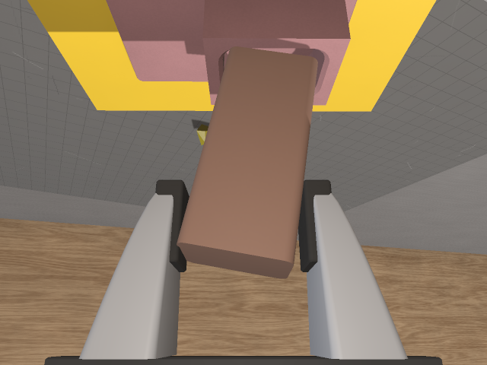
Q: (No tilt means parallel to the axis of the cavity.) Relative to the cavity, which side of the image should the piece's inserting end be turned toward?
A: Left
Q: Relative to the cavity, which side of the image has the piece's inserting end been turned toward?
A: Right
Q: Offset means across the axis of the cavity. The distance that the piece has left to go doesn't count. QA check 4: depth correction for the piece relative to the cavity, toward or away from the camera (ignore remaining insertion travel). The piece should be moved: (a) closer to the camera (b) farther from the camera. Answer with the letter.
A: b
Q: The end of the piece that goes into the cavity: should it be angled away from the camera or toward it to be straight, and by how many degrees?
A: Toward the camera, 5°
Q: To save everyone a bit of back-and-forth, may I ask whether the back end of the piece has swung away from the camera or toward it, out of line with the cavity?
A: Toward
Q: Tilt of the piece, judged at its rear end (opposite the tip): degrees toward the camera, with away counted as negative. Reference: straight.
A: 5°
